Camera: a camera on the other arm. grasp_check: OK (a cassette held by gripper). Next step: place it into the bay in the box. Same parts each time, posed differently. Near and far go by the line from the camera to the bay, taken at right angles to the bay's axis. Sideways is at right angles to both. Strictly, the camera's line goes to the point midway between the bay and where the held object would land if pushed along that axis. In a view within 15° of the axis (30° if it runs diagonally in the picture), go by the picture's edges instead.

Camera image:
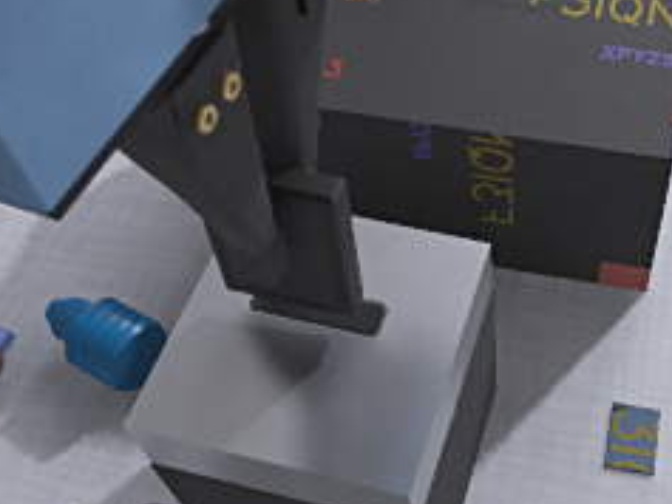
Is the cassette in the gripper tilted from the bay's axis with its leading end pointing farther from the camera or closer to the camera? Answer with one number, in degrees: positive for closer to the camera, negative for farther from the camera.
2
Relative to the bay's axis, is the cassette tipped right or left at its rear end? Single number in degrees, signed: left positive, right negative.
-3
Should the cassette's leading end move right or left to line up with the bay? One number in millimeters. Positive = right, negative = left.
4
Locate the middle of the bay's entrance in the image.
(315, 306)
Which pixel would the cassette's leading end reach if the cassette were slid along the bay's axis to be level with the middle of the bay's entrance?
(300, 308)
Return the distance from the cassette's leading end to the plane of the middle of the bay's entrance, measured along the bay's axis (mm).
8

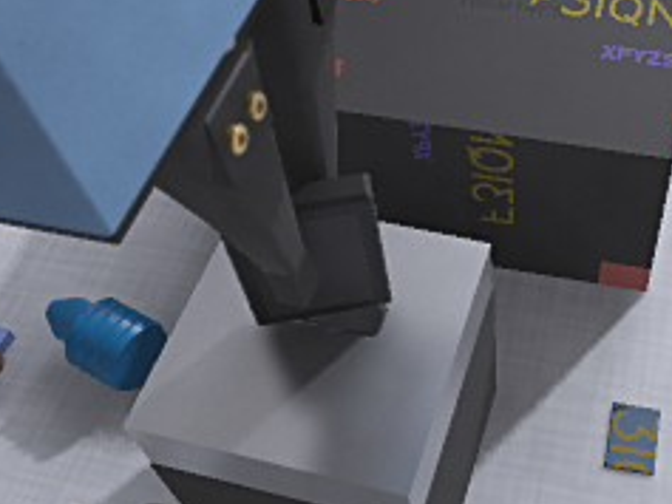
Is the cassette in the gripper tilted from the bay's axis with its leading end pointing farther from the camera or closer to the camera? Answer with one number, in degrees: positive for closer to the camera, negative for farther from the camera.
0
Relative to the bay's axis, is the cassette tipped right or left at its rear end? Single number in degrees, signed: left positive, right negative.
0
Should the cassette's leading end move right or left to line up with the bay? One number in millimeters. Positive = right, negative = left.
-3
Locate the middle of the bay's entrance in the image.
(315, 306)
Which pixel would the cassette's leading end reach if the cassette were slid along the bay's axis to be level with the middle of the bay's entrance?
(326, 310)
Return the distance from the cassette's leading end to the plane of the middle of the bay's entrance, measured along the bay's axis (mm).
3
